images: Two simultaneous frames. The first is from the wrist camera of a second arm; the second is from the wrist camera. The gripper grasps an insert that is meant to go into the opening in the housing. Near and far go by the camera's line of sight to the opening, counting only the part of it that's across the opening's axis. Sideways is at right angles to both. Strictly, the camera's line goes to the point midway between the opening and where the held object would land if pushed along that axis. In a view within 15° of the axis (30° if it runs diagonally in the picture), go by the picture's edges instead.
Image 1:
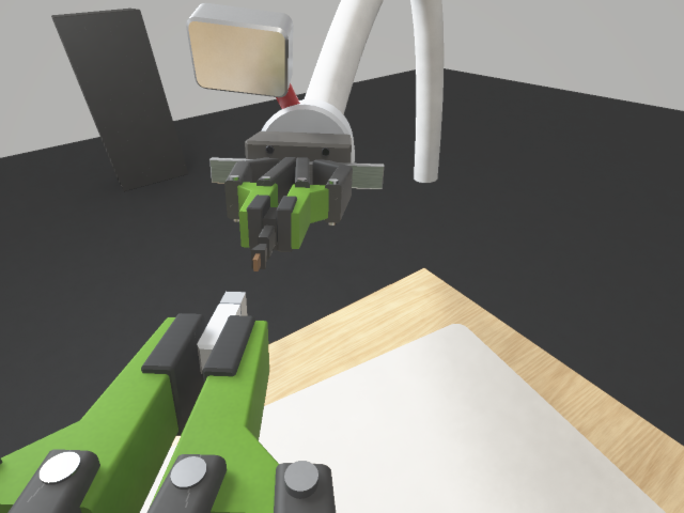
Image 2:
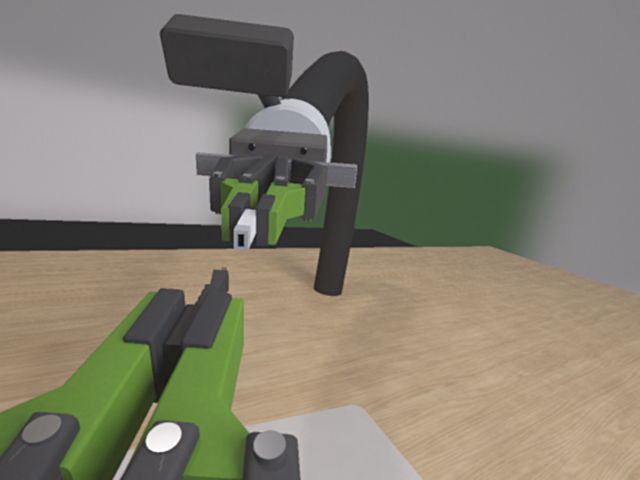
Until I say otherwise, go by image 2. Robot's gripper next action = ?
It's lined up and straight, so guide it straight in.
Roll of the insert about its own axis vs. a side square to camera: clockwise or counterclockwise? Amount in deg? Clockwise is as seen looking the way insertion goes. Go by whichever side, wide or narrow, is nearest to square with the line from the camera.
24° counterclockwise
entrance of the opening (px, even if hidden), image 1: (236, 304)
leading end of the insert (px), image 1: (255, 265)
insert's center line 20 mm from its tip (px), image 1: (266, 242)
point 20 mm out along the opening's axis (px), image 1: (252, 272)
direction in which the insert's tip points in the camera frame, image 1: [-0.01, 0.41, -0.91]
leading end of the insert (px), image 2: (224, 272)
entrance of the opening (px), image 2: (240, 240)
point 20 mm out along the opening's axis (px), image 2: (228, 265)
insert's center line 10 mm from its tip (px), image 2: (216, 289)
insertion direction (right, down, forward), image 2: [0.02, -0.41, 0.91]
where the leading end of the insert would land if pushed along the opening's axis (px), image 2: (240, 240)
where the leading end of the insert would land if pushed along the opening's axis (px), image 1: (236, 305)
